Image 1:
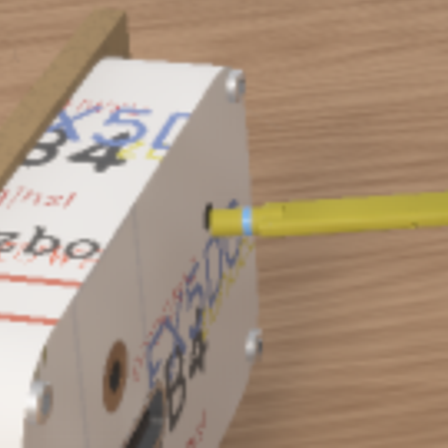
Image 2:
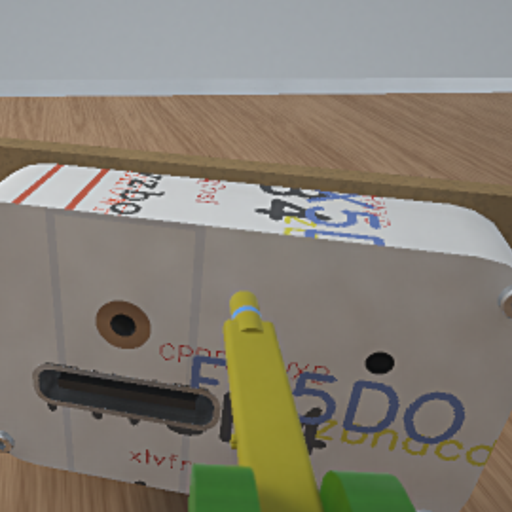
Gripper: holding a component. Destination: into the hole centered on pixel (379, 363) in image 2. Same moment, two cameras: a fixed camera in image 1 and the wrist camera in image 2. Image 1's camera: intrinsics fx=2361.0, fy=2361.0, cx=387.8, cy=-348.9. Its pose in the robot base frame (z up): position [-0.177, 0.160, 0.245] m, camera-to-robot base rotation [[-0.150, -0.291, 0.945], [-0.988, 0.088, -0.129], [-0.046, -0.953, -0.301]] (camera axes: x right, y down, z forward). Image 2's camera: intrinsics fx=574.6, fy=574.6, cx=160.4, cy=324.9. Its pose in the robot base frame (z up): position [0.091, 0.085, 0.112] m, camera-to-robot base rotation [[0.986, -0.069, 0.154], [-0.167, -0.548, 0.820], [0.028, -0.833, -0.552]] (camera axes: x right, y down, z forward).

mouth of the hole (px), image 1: (208, 216)
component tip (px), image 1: (212, 223)
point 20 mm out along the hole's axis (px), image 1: (336, 227)
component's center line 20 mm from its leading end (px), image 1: (354, 214)
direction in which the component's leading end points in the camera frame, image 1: [-0.99, 0.08, 0.08]
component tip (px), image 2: (243, 302)
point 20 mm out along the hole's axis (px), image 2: (394, 457)
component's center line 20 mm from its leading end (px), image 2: (260, 390)
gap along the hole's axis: 8.4 mm
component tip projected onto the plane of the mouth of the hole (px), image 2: (249, 274)
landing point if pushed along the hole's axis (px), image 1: (155, 218)
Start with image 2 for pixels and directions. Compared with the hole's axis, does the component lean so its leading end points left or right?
left
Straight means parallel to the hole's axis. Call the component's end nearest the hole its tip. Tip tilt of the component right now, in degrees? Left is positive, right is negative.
+11°
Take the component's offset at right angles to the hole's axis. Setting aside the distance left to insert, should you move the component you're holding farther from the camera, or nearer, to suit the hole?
Farther
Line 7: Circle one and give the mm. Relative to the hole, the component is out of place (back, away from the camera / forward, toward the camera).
Forward, toward the camera, 16.0 mm
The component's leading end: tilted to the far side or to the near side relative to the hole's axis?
far side
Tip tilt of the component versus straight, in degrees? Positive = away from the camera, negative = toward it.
+2°
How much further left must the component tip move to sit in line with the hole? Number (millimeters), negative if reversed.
-19.0
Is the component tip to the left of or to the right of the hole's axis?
left
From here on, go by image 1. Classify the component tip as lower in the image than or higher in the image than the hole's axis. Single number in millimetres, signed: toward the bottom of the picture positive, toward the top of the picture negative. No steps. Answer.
+1.0
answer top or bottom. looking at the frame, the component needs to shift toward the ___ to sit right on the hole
top
